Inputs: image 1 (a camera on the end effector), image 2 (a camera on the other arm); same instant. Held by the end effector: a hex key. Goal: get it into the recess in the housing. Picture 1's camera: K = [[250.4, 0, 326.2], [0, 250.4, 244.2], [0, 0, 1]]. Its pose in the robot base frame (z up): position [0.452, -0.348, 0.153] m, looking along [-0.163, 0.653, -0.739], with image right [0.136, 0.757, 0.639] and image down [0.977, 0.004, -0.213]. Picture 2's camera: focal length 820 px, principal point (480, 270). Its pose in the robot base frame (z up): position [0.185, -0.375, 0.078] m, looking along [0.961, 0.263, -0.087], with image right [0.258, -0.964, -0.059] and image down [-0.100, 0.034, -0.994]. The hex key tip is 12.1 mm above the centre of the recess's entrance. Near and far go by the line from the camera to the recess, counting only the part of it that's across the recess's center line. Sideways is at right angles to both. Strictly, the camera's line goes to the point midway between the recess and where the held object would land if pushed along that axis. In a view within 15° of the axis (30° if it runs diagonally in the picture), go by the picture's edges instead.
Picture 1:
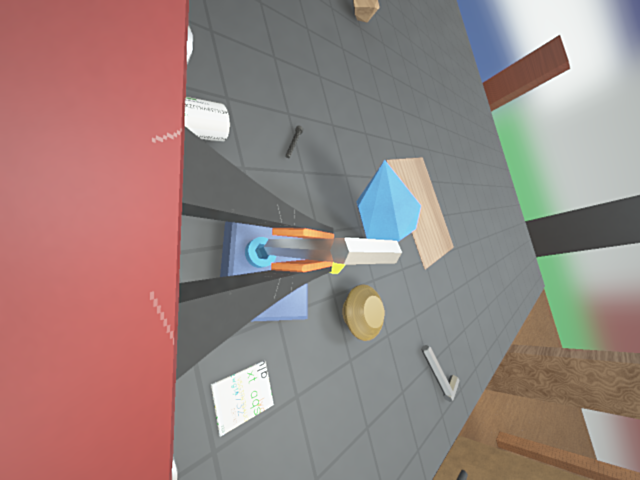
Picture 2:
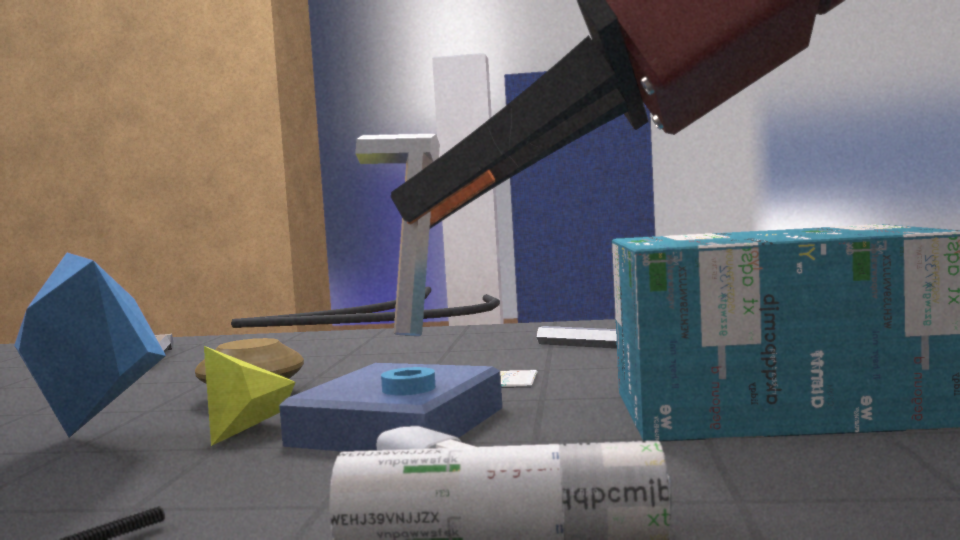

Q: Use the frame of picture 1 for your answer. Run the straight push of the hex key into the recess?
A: No. Tilt the hex key's rear end 11° up in the image and 8° farther from the camera, pivoting on its tip. Turn it 7° clockwise, as seen from its rear end. Shift the hex key 0.7 mm farther from the camera. Then slide it straight in.
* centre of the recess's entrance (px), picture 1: (263, 251)
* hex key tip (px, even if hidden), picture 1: (272, 246)
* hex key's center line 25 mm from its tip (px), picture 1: (295, 248)
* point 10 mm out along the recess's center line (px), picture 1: (271, 248)
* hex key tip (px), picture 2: (407, 335)
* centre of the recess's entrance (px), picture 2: (407, 372)
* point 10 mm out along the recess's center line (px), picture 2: (405, 342)
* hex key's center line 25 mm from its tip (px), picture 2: (413, 257)
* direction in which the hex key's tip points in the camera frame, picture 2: [-0.06, 0.99, -0.12]
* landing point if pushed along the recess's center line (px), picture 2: (410, 372)
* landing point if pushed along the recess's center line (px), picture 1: (261, 251)
